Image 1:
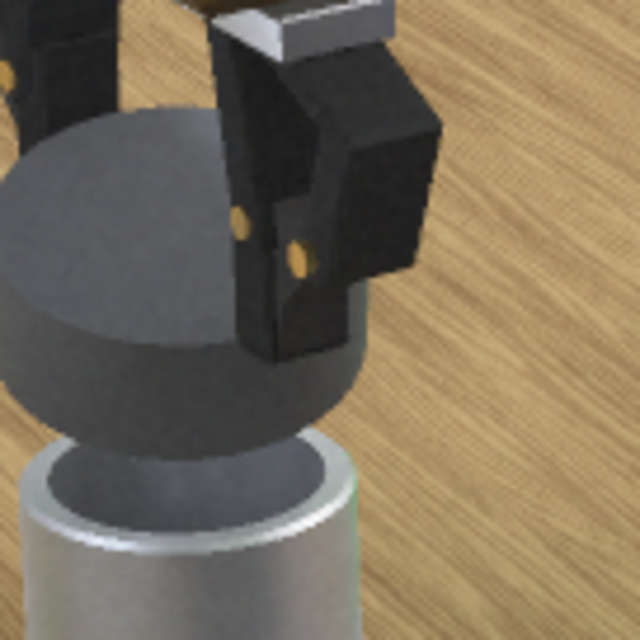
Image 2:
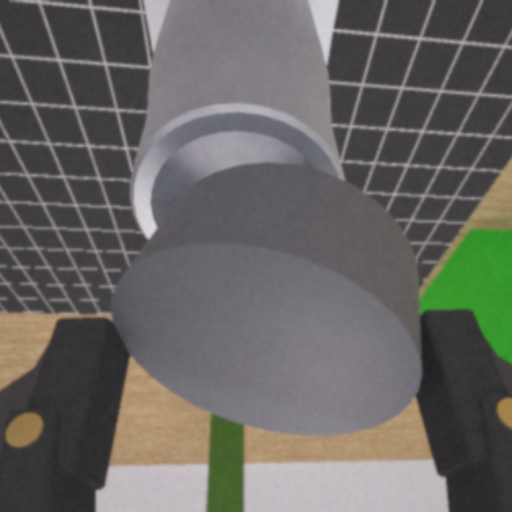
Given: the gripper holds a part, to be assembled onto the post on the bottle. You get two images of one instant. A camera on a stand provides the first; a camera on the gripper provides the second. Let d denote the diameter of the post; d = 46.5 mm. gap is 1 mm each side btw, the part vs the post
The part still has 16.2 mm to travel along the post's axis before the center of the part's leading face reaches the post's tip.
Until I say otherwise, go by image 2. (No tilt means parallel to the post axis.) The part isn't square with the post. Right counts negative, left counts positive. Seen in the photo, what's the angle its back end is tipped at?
16°
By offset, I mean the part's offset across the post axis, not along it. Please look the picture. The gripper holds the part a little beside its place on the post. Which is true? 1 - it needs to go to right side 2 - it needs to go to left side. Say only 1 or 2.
2
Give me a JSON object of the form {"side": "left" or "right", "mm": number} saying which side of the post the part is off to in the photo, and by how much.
{"side": "right", "mm": 8.2}
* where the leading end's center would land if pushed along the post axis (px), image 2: (277, 231)
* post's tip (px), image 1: (186, 473)
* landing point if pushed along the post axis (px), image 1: (182, 446)
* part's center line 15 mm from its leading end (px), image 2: (264, 343)
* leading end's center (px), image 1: (178, 338)
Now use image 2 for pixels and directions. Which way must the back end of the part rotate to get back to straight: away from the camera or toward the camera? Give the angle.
Away from the camera, 6°
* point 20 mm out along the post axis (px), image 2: (240, 289)
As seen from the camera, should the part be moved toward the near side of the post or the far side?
near
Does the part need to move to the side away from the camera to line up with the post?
No
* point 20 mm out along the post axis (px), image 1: (180, 339)
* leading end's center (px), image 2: (281, 286)
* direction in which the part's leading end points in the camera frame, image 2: [0.23, -0.75, 0.61]
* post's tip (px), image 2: (240, 217)
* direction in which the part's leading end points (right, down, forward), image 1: [0.02, 0.74, 0.67]
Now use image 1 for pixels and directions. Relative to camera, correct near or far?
Near
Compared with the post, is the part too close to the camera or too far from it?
Too far
